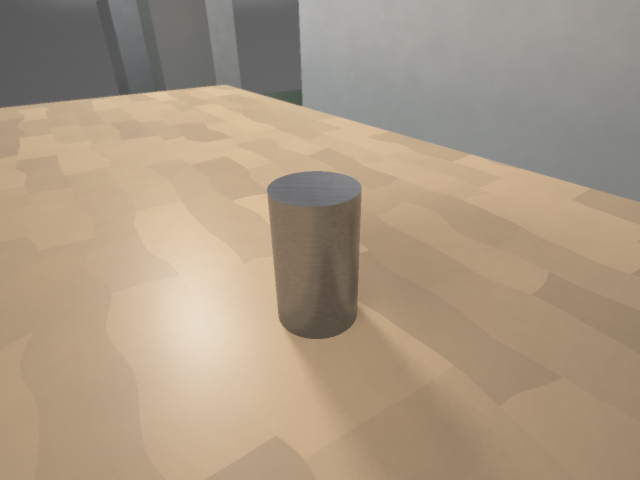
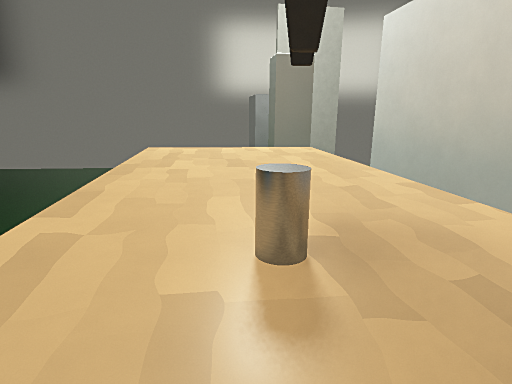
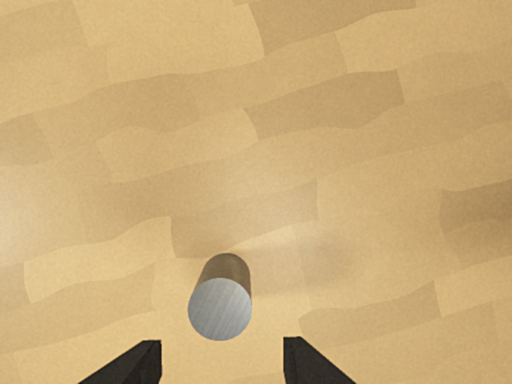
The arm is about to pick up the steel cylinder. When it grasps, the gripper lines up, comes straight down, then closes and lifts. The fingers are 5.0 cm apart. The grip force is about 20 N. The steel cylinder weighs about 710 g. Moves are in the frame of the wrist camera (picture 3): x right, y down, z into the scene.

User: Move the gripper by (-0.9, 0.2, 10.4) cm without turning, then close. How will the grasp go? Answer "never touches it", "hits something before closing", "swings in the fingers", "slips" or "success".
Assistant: success
